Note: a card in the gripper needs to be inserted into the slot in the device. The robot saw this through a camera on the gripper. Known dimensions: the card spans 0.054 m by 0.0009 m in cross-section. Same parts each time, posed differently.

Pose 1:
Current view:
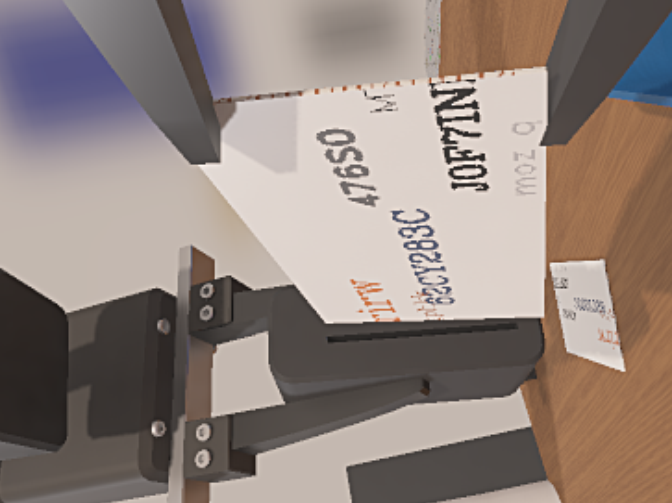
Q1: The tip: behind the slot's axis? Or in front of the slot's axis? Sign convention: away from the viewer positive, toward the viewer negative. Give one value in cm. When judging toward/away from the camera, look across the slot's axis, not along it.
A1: -0.6
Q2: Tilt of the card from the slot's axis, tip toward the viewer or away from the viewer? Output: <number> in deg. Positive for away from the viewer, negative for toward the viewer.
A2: 3
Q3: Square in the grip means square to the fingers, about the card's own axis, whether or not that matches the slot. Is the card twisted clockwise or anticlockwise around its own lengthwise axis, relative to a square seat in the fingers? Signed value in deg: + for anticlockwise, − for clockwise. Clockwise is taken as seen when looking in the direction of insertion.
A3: -8
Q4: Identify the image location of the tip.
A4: x=431, y=318

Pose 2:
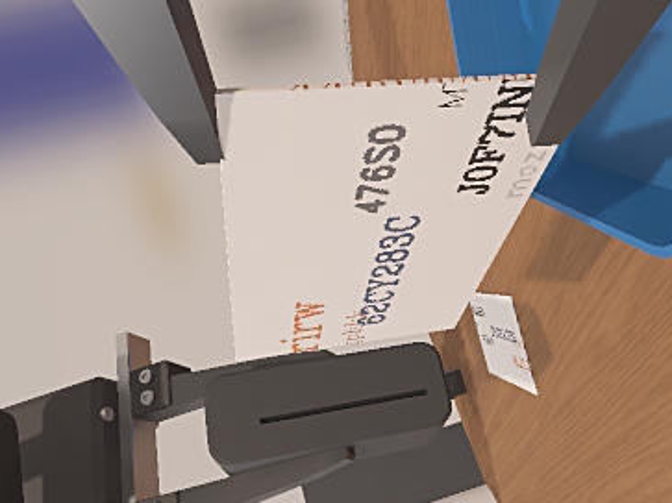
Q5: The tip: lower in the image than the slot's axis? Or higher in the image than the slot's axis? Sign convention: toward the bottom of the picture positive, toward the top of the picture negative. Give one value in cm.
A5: 0.0
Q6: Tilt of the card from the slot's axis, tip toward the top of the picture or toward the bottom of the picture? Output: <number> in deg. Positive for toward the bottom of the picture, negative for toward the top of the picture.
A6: 5
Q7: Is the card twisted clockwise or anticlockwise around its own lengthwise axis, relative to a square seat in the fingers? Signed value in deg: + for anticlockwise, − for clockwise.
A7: 8
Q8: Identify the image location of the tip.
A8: x=349, y=342

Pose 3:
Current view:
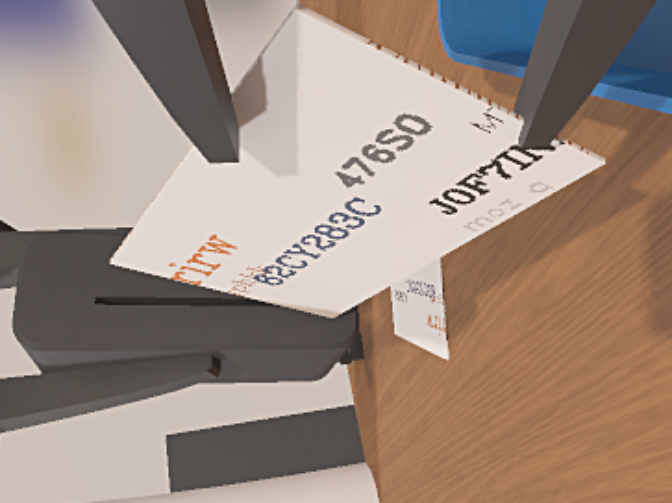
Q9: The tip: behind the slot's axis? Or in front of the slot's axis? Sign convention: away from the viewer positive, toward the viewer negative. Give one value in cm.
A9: 0.0
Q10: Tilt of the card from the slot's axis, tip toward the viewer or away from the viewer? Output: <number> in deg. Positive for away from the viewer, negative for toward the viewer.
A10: -2
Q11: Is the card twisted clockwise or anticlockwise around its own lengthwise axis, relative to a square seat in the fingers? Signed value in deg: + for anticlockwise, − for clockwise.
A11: -7
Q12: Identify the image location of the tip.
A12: x=231, y=291

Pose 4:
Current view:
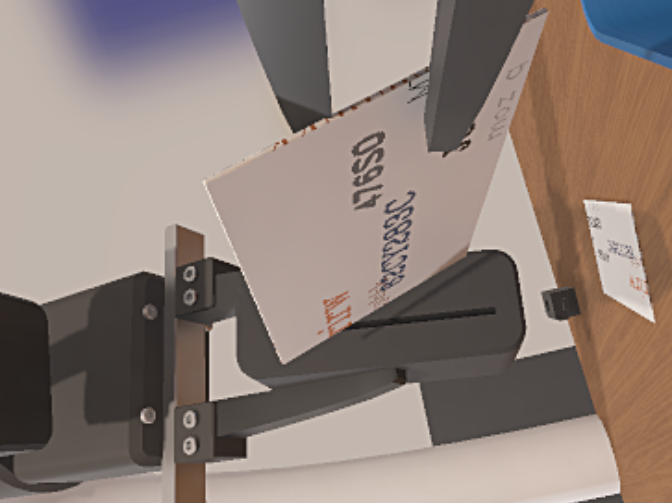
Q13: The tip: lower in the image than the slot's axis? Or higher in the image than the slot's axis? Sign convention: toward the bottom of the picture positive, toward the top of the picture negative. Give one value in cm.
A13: 0.0
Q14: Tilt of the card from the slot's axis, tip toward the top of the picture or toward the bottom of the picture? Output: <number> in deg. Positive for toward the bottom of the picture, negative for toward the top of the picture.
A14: 5
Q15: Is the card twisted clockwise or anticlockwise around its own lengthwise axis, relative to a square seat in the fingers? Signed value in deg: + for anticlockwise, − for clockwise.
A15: 28
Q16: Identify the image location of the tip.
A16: x=377, y=307

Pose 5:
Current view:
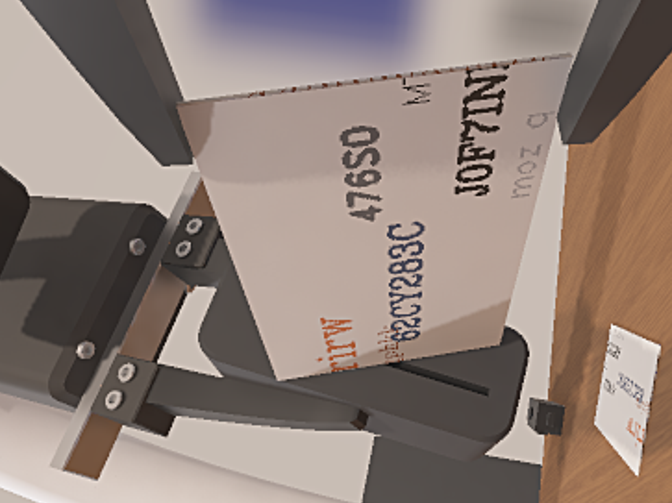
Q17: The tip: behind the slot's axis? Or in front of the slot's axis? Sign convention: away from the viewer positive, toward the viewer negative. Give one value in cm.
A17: 0.0
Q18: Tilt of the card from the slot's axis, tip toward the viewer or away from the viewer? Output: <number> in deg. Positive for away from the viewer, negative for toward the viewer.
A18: -11
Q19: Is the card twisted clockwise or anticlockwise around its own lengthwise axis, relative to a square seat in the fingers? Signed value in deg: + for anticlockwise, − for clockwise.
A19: 4
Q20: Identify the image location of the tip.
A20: x=389, y=361

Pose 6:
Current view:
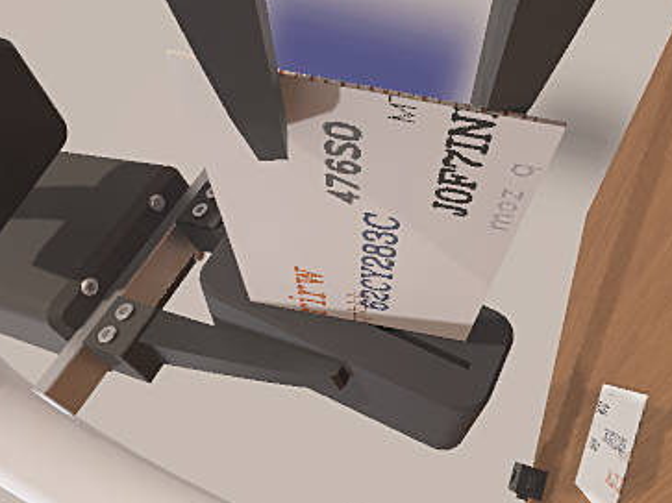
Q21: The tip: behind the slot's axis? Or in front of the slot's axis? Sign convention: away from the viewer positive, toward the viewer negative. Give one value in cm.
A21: -0.1
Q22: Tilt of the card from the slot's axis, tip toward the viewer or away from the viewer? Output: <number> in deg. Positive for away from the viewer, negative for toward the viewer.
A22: 4
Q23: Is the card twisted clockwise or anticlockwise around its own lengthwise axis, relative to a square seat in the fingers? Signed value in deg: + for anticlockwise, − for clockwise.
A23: -15
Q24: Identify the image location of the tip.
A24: x=358, y=319

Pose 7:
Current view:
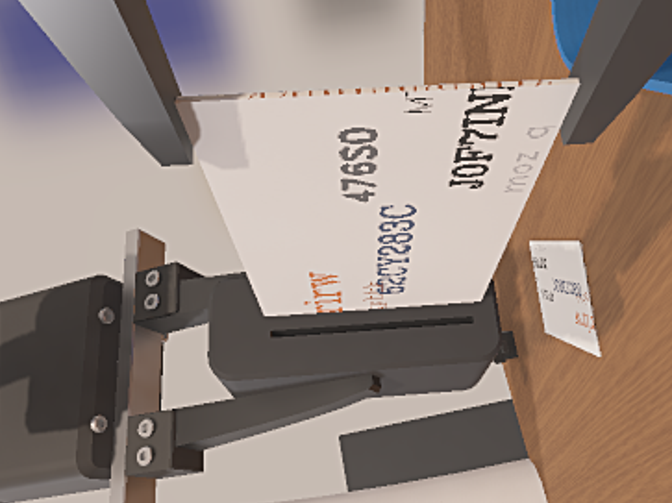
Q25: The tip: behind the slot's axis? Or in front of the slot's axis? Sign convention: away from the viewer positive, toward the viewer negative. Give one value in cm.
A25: 0.0
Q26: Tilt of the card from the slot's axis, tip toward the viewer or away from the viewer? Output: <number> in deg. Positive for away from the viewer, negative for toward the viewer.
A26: 0
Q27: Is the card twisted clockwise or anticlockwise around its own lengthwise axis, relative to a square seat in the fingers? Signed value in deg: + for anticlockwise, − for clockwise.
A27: 0
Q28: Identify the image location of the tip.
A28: x=373, y=307

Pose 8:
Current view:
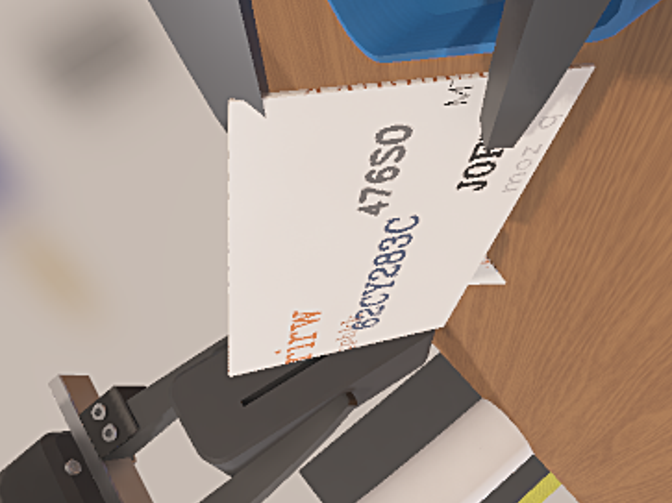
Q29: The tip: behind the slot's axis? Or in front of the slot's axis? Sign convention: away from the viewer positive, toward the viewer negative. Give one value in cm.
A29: -1.0
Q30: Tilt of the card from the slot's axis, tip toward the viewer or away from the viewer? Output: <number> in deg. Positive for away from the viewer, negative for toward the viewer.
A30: -6
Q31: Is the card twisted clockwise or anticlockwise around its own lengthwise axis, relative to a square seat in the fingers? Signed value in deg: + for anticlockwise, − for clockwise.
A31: 14
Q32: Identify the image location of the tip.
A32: x=341, y=349
